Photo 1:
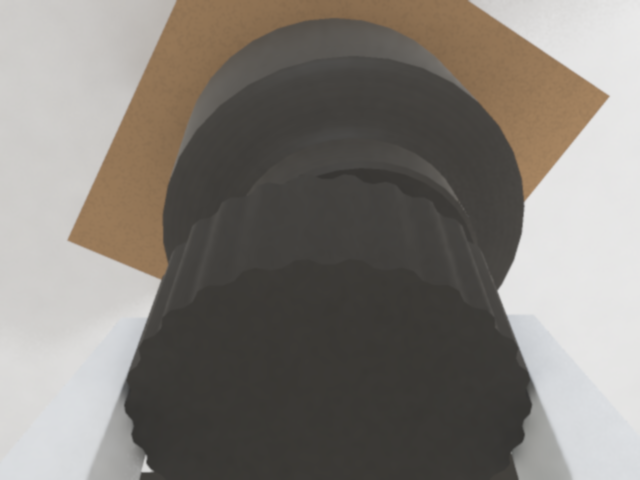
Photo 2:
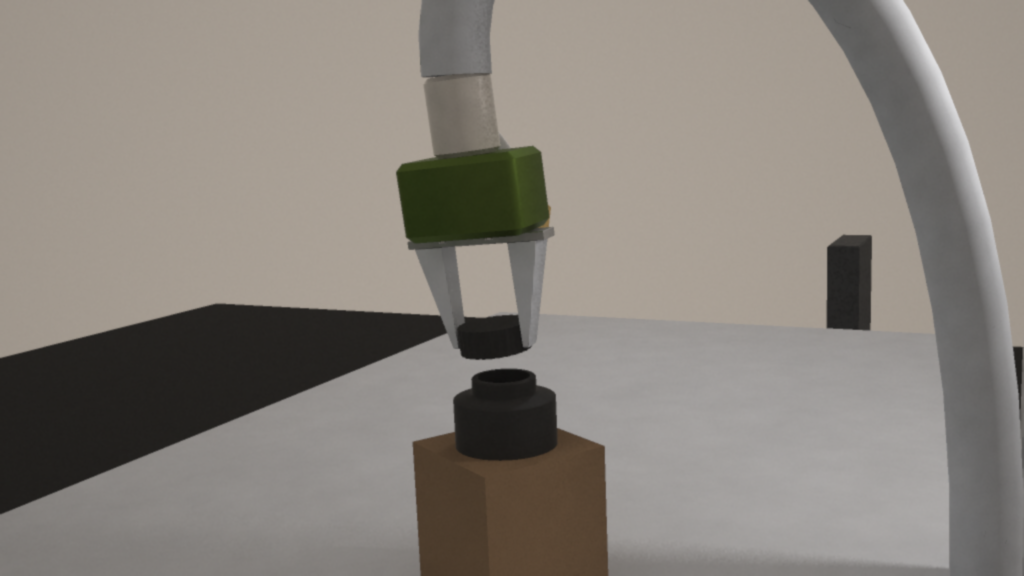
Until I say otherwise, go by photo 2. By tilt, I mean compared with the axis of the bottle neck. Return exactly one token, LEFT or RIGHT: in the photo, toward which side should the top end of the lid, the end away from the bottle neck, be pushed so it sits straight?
RIGHT

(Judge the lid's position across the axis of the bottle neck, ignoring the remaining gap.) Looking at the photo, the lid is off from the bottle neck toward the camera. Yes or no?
No

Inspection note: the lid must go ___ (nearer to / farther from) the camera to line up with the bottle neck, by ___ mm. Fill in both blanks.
Nearer to, 6.4 mm

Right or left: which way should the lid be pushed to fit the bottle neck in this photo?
It should be pushed to the right.
